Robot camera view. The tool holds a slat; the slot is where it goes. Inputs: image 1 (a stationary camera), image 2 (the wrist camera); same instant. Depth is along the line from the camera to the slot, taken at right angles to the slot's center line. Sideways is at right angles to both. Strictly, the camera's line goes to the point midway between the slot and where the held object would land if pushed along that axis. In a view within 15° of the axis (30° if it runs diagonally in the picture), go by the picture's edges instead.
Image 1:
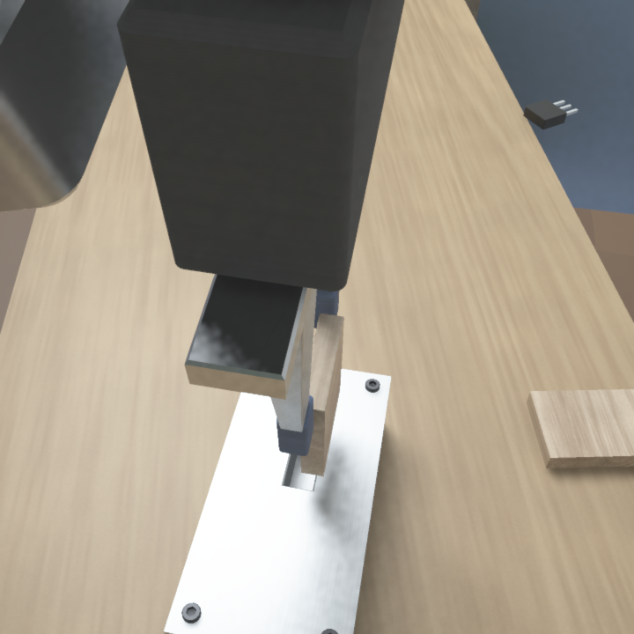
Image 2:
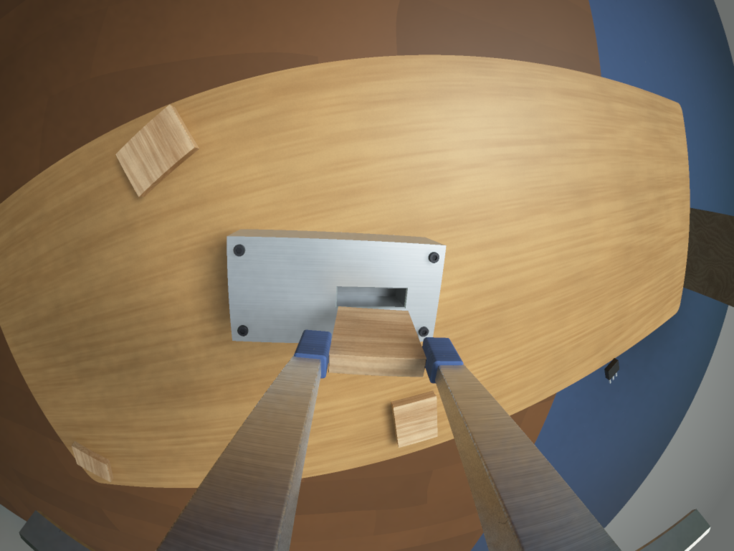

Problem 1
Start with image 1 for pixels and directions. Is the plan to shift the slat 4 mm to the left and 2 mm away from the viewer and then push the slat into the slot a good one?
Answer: Not yet. Tilt the slat's rear end 9° away from the viewer, pivoting on its leading end. Then make that move, and guide it straight in.
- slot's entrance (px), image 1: (307, 444)
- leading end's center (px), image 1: (321, 430)
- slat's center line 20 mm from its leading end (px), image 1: (321, 396)
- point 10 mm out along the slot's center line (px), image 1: (307, 424)
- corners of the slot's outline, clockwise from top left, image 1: (303, 402), (330, 406), (312, 489), (282, 484)
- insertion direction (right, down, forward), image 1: [-0.02, 0.70, 0.72]
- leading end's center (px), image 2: (372, 315)
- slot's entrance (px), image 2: (372, 297)
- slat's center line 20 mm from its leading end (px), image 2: (374, 338)
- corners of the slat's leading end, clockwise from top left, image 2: (338, 306), (408, 310), (406, 325), (337, 320)
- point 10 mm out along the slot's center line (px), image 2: (377, 305)
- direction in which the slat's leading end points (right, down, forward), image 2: [-0.02, -0.26, 0.97]
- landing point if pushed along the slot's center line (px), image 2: (368, 307)
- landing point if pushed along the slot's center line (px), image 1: (320, 450)
